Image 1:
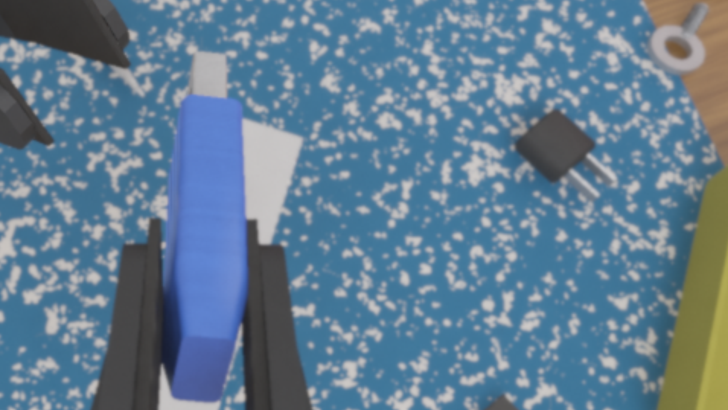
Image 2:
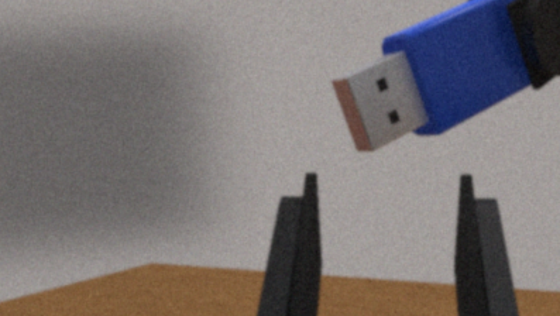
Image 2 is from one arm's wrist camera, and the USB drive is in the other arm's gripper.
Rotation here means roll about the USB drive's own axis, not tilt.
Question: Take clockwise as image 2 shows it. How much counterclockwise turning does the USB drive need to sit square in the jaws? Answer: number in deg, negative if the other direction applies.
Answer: -8
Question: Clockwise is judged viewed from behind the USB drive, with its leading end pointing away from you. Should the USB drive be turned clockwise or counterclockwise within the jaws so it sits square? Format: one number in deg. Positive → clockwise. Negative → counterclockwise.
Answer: -8
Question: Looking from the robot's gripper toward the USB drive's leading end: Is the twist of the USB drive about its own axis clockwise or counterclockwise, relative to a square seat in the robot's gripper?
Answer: clockwise
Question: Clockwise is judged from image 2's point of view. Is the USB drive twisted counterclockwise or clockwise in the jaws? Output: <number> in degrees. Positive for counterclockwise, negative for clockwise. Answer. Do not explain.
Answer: 8
